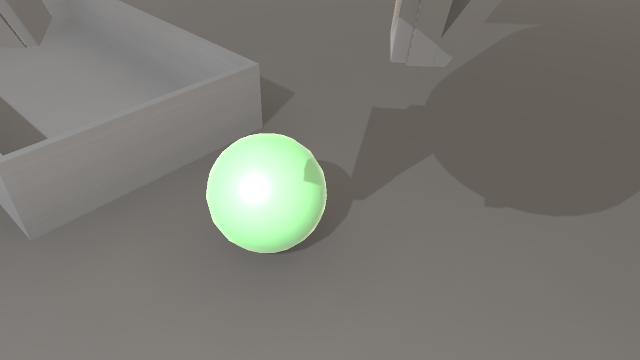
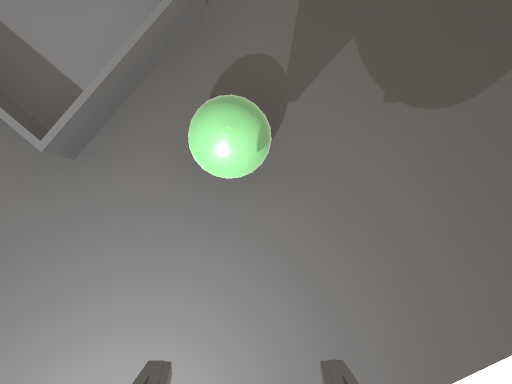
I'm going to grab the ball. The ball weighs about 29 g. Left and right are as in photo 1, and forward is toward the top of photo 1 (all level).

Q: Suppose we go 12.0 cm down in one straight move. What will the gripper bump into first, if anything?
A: The table
